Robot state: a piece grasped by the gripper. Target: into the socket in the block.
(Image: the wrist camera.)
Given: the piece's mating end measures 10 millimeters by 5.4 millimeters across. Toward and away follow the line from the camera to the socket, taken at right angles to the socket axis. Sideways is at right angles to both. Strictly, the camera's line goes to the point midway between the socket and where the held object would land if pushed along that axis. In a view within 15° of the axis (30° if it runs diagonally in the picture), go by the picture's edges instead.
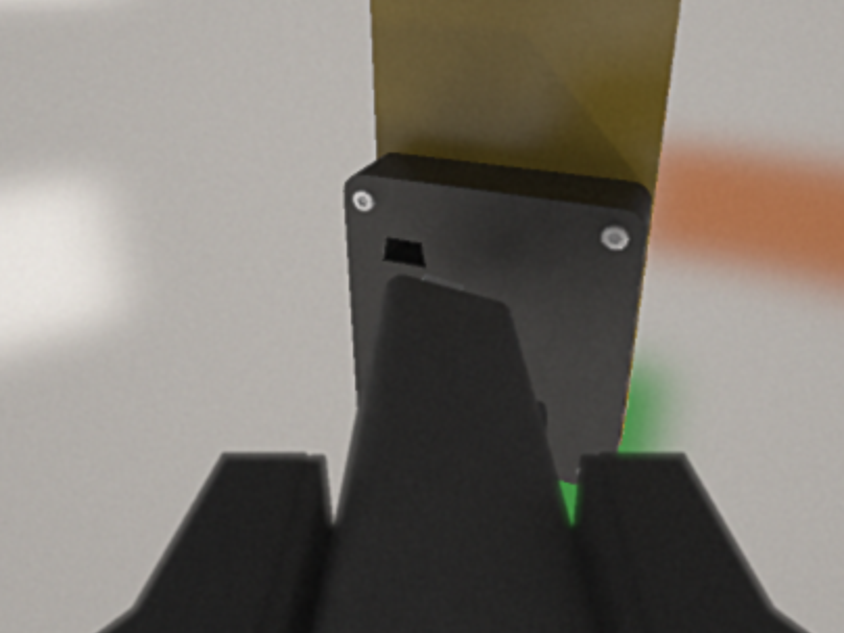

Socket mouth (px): [403, 252]
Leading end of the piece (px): [440, 290]
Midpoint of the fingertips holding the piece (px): [453, 528]
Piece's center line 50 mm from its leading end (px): [446, 436]
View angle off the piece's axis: 22°
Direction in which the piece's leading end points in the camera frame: [-0.03, -0.26, 0.97]
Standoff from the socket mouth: 7.7 mm
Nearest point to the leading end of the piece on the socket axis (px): [388, 267]
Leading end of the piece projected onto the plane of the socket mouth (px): [453, 273]

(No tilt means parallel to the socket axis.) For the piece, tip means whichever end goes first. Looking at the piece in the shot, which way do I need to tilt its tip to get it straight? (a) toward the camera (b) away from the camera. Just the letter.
a

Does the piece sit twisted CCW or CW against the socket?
It sits twisted 16° CW.

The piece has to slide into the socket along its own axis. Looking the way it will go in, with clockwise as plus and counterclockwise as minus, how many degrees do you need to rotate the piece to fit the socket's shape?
-16°

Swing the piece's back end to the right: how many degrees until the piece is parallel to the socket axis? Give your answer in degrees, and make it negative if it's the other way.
-13

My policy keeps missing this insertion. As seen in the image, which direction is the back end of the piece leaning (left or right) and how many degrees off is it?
Right, 13 degrees
